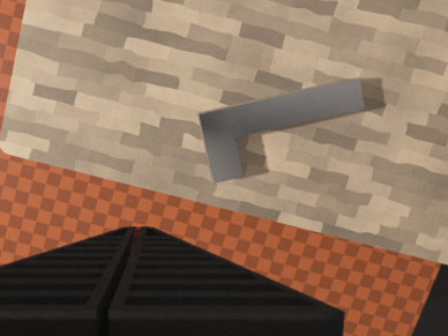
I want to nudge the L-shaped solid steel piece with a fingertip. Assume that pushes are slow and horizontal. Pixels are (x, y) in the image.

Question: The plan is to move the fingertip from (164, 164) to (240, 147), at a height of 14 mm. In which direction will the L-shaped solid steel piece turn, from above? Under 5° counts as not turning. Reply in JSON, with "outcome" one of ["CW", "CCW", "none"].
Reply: {"outcome": "CCW"}
